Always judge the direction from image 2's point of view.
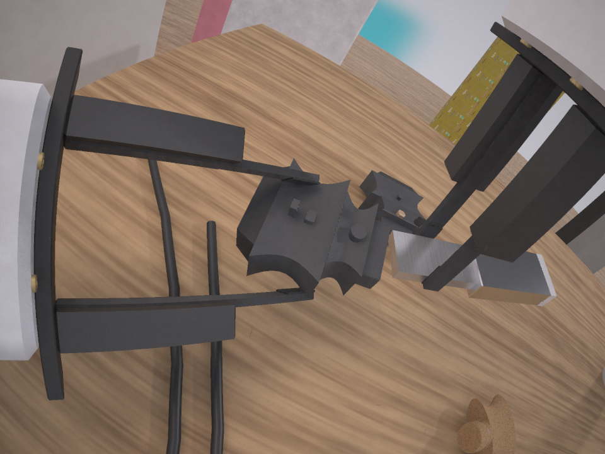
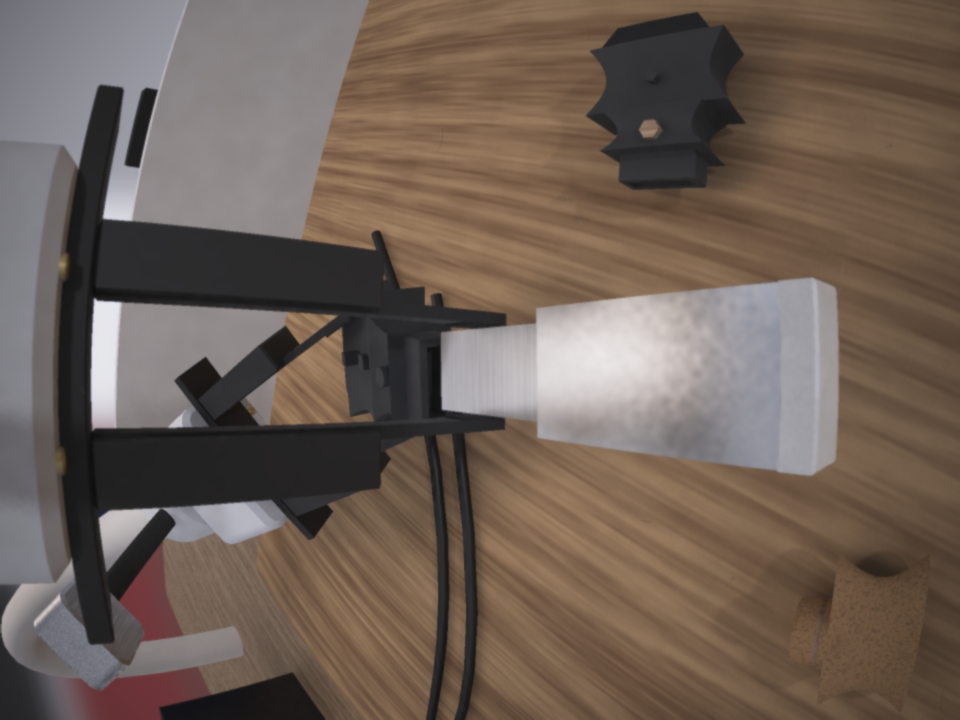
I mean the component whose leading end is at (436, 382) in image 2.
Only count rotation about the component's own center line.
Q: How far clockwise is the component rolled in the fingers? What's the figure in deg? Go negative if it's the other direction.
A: 30
